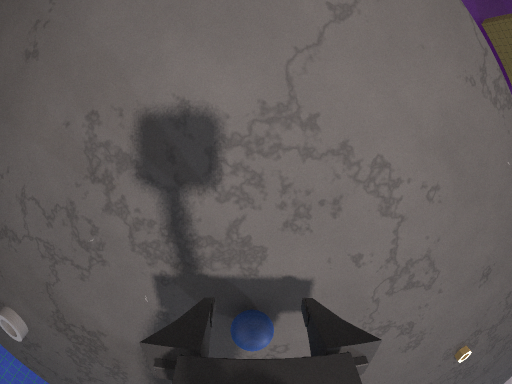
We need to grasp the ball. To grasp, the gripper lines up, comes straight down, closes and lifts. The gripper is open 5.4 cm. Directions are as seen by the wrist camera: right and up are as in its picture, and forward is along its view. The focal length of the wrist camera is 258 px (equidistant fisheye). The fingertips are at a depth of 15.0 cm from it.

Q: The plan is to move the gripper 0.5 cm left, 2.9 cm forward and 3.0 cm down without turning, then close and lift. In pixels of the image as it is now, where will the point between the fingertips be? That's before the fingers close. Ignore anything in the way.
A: (252, 323)

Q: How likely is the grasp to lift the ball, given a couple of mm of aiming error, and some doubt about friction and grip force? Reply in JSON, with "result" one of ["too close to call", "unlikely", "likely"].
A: {"result": "unlikely"}

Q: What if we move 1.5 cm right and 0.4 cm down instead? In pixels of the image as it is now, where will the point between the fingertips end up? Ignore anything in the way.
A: (282, 308)

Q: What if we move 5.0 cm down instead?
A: (258, 365)

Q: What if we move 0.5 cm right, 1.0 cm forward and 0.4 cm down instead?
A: (265, 302)
